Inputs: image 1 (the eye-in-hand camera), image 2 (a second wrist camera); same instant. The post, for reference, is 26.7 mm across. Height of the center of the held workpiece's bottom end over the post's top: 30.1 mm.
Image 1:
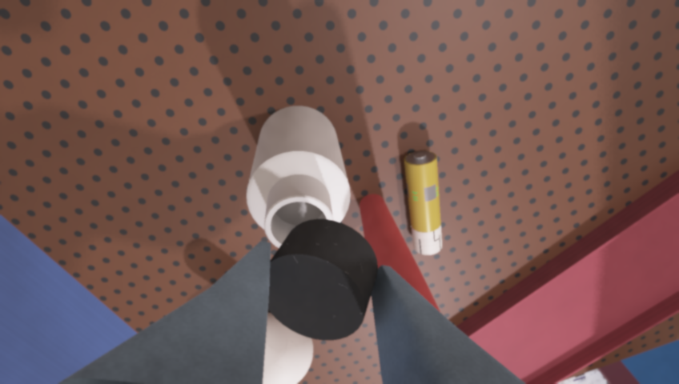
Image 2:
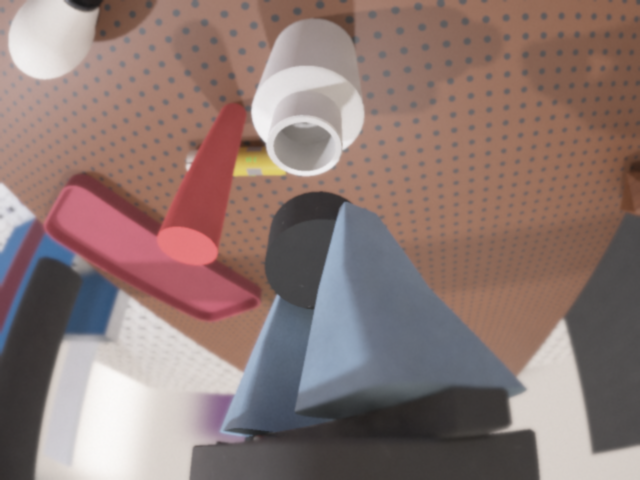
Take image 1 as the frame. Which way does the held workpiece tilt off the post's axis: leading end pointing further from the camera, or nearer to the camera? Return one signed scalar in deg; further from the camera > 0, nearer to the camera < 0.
1
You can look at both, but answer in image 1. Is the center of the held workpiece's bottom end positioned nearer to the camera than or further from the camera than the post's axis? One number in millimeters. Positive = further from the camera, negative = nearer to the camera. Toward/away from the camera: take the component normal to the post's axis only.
-7.0
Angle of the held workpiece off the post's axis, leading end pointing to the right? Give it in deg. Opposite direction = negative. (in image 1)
21
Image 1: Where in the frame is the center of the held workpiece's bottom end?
(329, 260)
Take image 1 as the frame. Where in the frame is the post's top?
(299, 226)
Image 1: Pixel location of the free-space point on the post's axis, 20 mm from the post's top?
(299, 259)
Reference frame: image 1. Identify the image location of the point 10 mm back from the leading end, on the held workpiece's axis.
(319, 281)
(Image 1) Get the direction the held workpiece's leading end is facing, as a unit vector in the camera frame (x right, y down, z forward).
[0.28, -0.46, 0.84]
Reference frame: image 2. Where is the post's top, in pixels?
(304, 148)
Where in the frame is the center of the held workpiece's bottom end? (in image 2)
(317, 235)
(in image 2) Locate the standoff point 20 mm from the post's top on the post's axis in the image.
(300, 187)
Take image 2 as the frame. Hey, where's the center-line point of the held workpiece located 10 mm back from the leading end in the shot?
(319, 253)
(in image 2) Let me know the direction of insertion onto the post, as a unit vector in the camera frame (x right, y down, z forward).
[0.03, -0.79, 0.61]
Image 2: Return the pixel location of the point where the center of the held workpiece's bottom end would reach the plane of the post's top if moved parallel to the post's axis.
(320, 171)
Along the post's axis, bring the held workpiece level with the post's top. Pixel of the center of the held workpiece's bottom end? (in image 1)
(323, 208)
